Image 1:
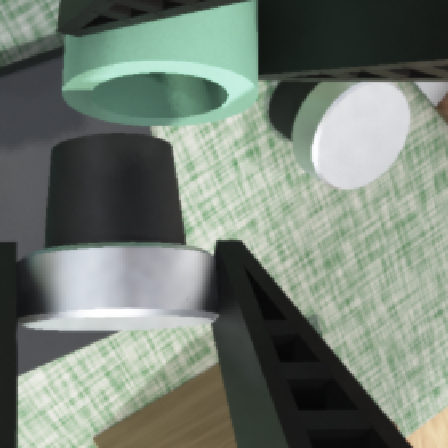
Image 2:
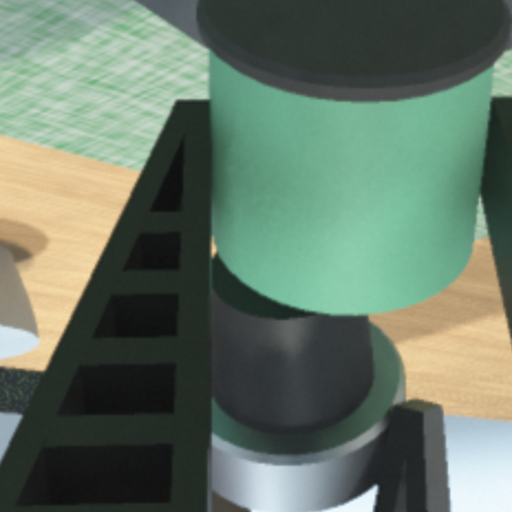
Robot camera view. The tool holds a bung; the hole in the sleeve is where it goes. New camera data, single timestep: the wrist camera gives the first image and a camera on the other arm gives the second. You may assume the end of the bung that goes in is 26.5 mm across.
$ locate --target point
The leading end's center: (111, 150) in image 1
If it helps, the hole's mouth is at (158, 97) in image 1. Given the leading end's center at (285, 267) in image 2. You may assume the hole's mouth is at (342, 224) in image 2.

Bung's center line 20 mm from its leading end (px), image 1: (115, 252)
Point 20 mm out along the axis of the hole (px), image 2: (336, 328)
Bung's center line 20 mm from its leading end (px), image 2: (290, 366)
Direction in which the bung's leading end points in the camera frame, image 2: [-0.05, -0.89, -0.45]
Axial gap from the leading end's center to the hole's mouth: 11 mm
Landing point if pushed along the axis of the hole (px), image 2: (286, 207)
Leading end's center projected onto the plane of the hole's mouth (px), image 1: (113, 95)
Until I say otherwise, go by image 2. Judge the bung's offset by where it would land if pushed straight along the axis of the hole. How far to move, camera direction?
3 mm toward the camera.
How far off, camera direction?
3 mm too far from the camera.
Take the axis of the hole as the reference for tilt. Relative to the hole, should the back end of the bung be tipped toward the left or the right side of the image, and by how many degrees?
Toward the left side, 3 degrees
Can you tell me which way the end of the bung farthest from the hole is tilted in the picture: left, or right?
Right
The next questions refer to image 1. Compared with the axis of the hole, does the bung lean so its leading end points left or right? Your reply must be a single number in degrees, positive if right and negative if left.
-4
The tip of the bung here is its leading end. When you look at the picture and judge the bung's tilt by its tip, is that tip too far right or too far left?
The tip is too far left.
